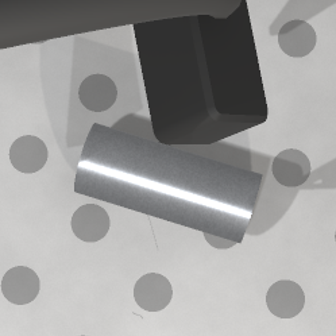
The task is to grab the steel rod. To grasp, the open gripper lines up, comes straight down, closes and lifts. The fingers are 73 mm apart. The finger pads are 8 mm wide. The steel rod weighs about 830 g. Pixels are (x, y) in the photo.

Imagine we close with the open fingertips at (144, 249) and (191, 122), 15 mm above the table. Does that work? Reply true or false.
true
